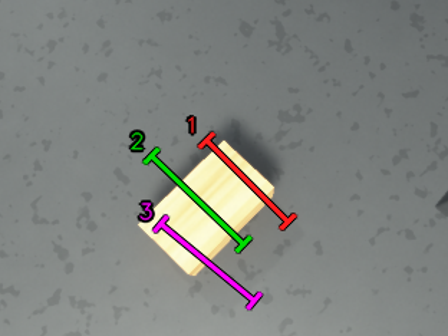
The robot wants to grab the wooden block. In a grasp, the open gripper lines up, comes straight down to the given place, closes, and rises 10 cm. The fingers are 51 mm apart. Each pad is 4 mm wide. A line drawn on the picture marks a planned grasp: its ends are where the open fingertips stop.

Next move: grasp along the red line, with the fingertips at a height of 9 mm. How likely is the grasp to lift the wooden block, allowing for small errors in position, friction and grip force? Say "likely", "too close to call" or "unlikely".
likely
